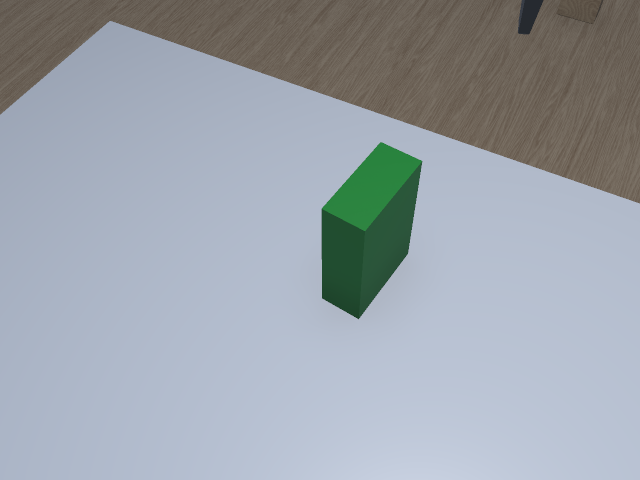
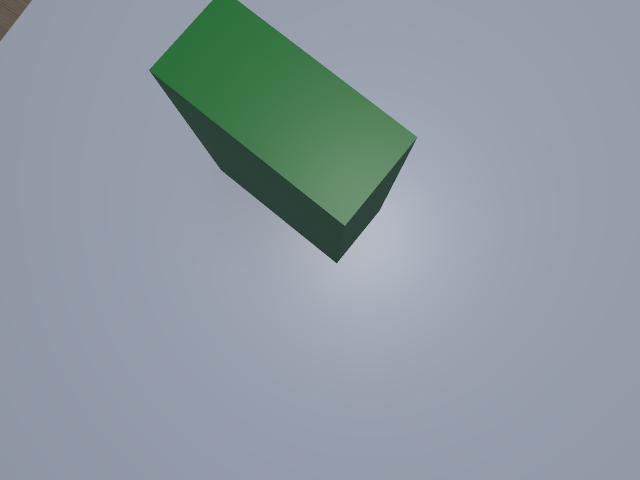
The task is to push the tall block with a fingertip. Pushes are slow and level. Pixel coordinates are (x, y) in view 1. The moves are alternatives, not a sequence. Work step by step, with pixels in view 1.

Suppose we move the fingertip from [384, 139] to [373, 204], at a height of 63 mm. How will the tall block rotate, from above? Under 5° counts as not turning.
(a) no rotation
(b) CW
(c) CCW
Center of mass: [369, 233]
Looking along the push, its line passes 1 mm left of the center of mass.
That leaves almost no lever to turn it.
Answer: a

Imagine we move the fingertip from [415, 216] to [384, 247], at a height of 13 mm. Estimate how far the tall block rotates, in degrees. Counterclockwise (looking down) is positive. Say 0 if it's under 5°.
Center of mass: [369, 233]
The line of the push goes through the center of mass.
That leaves almost no lever to turn it.
Answer: 0
